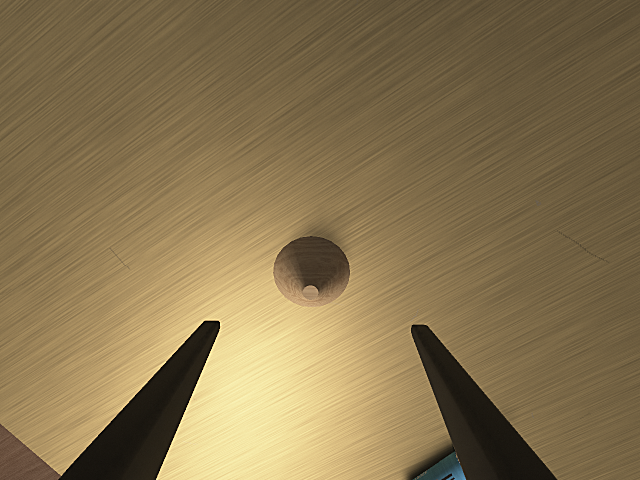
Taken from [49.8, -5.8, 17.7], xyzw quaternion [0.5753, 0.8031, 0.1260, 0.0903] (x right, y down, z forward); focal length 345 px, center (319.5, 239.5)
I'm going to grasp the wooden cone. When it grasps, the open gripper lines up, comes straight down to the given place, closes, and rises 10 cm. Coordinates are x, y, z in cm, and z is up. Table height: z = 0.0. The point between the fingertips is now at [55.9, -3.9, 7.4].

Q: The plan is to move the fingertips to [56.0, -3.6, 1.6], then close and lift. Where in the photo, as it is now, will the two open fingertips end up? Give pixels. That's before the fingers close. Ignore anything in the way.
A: [257, 266] and [386, 269]

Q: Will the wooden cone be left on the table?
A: Yes
